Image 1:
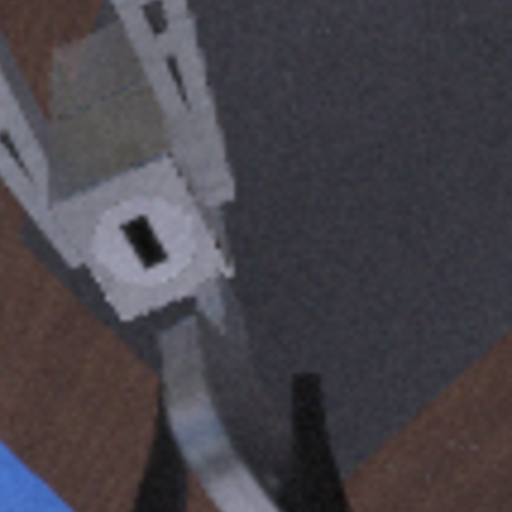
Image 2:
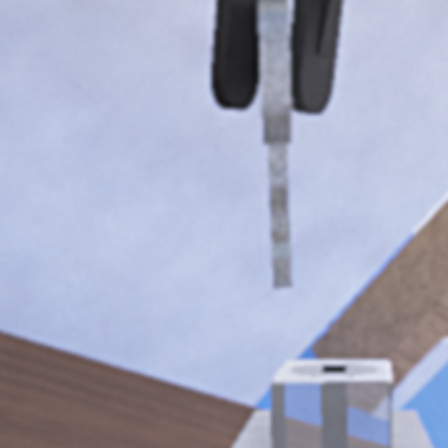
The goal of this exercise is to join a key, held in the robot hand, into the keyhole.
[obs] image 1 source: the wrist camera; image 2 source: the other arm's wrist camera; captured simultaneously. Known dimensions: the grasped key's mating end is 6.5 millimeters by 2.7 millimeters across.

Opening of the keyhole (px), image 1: x=144, y=242
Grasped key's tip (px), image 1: x=214, y=282
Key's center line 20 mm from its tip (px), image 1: x=231, y=378
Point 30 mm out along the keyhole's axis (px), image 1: x=161, y=401
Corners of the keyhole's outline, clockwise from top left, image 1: x=118, y=225, x=144, y=214, x=170, y=259, x=145, y=269
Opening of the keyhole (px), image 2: x=334, y=369
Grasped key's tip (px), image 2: x=282, y=287
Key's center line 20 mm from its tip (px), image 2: x=277, y=145
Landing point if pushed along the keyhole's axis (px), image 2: x=283, y=367
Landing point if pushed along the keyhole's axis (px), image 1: x=204, y=229
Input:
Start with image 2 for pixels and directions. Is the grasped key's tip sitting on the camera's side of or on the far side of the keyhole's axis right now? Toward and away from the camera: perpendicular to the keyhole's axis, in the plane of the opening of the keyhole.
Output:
Far side
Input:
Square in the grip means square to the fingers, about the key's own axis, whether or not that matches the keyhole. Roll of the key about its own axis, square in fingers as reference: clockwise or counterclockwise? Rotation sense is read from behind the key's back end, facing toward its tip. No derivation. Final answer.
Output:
Counterclockwise
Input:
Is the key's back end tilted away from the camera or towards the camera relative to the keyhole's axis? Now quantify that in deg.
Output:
6° towards
